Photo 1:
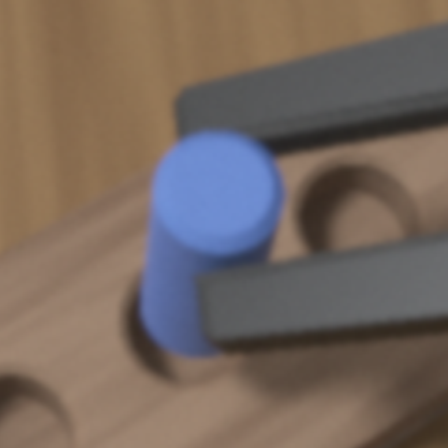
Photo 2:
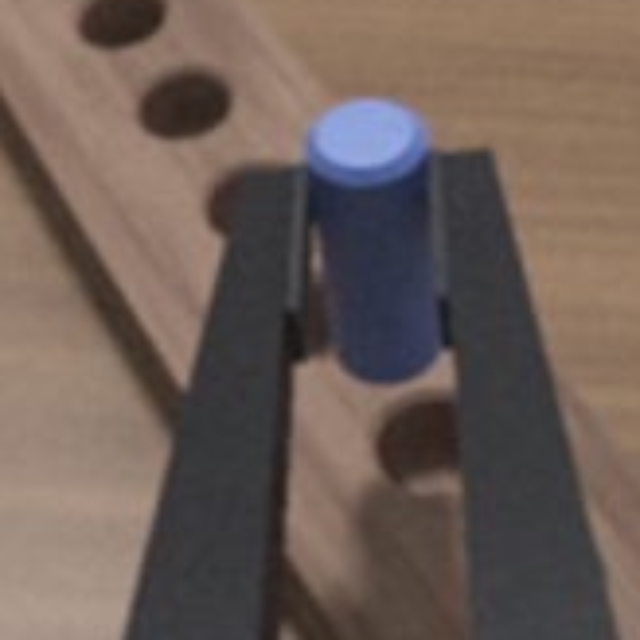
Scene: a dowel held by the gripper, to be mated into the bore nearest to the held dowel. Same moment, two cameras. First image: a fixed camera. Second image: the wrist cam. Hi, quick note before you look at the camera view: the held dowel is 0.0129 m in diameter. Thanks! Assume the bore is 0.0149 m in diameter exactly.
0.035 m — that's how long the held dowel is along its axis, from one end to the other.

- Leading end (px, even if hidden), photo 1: (198, 307)
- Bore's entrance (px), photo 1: (189, 321)
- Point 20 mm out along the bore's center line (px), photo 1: (207, 267)
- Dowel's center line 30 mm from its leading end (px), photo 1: (216, 207)
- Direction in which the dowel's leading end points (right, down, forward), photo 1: [-0.09, 0.37, 0.92]
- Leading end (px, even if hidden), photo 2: (388, 351)
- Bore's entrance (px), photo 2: (432, 440)
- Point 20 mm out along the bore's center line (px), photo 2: (419, 343)
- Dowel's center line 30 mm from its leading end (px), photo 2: (368, 170)
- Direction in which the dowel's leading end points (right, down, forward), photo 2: [0.08, 0.70, 0.71]
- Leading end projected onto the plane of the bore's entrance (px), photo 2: (402, 436)
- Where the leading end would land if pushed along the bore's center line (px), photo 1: (183, 353)

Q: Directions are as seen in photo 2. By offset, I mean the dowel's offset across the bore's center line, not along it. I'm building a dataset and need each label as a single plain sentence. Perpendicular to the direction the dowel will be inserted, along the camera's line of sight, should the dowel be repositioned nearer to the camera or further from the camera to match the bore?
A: It should be repositioned nearer to the camera.

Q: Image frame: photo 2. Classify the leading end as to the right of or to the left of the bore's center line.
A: Left

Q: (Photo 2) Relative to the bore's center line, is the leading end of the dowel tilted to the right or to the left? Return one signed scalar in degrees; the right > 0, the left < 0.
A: -1.9

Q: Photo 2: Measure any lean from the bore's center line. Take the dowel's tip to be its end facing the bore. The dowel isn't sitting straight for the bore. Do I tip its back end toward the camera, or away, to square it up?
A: Toward

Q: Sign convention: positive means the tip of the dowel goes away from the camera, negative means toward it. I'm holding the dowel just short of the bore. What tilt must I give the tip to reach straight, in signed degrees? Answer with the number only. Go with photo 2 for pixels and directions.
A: 1.9

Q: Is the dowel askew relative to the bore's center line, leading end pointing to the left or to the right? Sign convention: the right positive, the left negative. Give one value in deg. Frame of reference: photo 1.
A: 2.6

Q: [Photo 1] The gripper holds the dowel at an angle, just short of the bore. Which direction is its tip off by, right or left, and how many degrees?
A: Right, 2.6 degrees
